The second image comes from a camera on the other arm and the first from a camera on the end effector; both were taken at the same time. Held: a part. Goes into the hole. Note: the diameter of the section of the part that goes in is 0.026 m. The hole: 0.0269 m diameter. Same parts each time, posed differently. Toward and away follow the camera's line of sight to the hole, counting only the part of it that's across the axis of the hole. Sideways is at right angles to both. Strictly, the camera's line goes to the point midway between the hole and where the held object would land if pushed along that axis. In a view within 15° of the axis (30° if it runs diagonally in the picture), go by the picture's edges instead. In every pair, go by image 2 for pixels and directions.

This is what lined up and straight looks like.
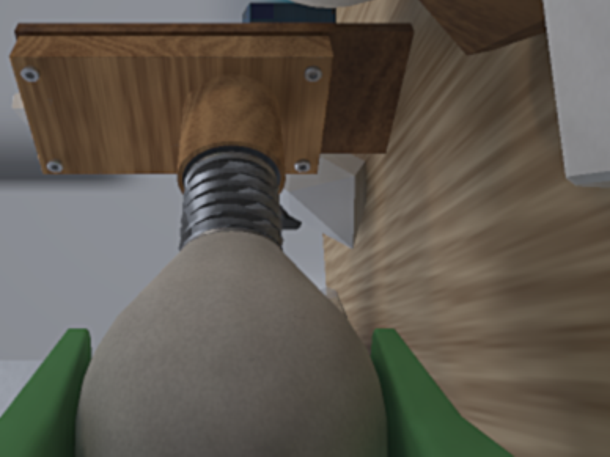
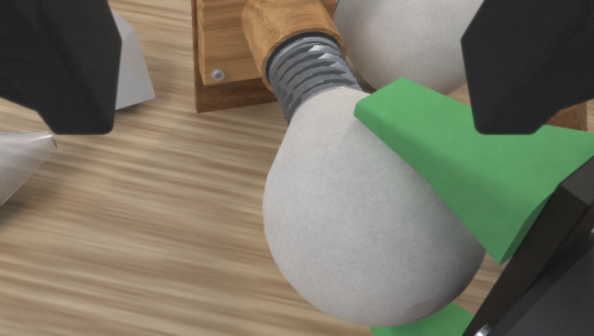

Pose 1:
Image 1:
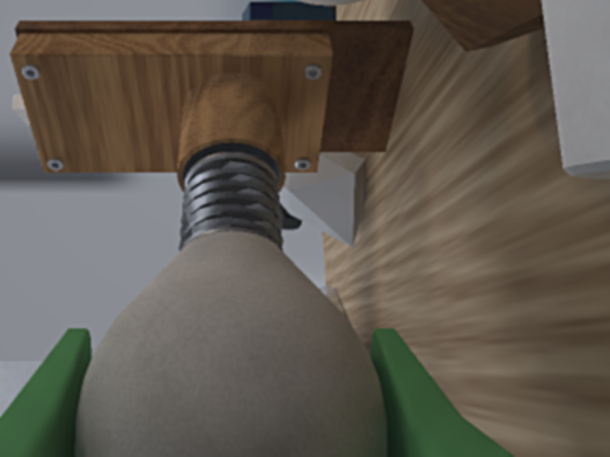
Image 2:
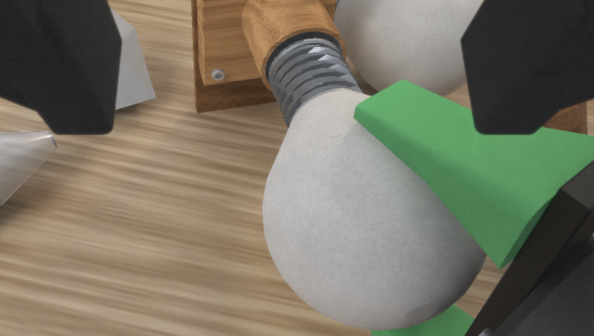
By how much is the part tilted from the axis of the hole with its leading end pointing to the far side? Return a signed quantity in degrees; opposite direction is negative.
0
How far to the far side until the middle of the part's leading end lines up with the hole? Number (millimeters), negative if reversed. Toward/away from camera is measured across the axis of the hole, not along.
0.1
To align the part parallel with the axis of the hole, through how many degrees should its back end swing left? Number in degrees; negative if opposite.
0
